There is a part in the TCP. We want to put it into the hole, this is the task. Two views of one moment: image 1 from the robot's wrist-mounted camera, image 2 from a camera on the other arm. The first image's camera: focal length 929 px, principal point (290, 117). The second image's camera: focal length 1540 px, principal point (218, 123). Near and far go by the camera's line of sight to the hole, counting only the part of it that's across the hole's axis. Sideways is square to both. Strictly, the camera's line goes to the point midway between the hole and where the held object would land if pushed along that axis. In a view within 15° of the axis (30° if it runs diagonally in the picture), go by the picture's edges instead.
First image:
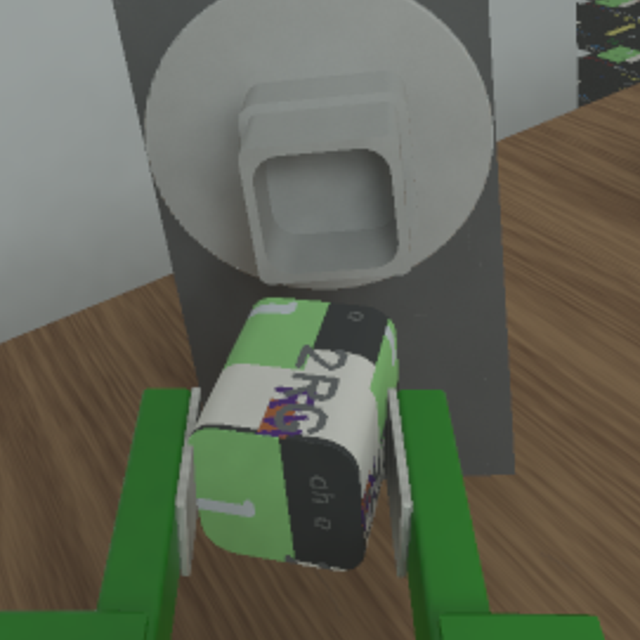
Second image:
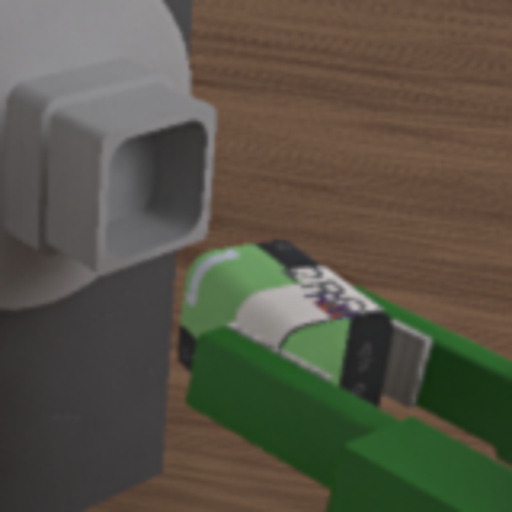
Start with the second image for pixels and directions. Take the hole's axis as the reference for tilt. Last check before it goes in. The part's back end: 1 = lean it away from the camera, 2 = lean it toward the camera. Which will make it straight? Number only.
1
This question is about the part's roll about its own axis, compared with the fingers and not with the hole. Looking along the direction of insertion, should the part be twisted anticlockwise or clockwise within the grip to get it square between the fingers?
clockwise
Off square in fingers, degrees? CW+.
-6°
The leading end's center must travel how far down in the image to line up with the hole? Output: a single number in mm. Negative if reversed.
-11.9
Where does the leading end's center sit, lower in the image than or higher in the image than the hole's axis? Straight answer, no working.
Lower
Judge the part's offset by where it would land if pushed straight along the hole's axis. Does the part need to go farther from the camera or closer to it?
Closer to the camera, by 7.3 mm.
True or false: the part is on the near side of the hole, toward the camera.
False
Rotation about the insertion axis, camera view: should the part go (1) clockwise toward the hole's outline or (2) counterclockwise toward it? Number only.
2
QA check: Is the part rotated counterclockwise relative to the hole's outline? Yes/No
No
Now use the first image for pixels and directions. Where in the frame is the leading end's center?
(325, 360)
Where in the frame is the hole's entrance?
(326, 213)
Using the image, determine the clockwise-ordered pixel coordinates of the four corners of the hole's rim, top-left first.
(248, 158), (388, 146), (401, 266), (269, 275)
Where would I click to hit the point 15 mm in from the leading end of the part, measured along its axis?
(301, 427)
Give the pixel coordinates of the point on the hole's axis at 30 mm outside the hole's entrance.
(317, 313)
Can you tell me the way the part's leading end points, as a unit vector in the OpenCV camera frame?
[0.27, -0.44, 0.86]
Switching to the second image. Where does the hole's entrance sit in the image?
(157, 189)
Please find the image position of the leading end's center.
(237, 304)
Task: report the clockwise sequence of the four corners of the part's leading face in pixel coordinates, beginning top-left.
(189, 254), (299, 235), (281, 350), (173, 373)
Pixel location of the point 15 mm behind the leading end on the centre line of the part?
(283, 342)
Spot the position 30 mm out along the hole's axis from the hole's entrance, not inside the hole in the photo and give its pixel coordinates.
(270, 246)
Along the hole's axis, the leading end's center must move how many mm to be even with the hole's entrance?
23.8 mm
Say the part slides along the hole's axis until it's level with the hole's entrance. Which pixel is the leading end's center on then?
(150, 256)
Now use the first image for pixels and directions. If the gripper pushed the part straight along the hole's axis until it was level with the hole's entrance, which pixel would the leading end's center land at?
(331, 278)
